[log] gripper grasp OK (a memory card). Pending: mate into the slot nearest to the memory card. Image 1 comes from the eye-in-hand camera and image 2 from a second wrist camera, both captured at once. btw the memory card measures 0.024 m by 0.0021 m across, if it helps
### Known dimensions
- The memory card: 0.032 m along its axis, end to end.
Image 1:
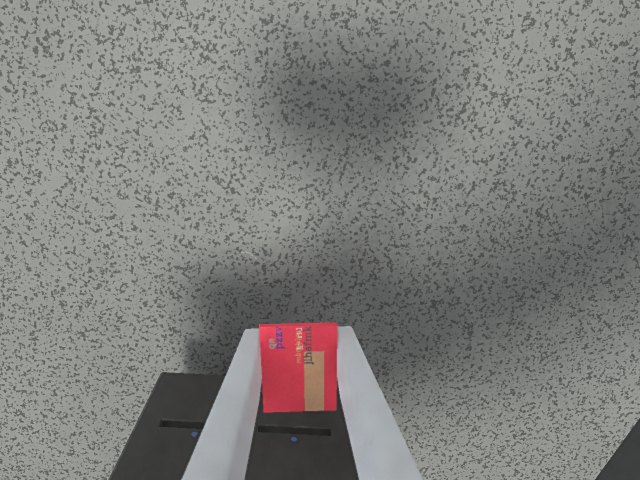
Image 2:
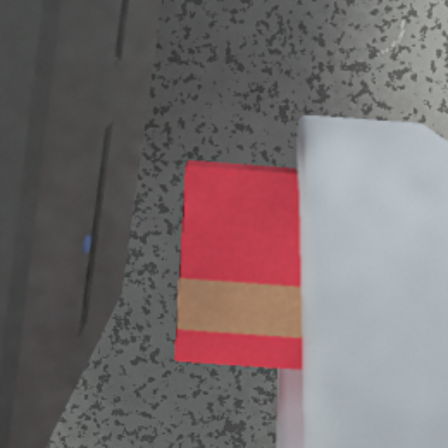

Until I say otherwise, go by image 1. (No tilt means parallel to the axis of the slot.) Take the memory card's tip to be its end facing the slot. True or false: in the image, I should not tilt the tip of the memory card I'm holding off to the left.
False
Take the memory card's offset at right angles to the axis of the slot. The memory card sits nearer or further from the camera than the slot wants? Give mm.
Nearer, 2 mm.
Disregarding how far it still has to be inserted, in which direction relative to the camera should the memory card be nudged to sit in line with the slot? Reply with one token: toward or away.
away
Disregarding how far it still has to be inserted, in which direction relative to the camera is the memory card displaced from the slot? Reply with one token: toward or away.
toward
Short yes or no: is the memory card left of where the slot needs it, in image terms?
No
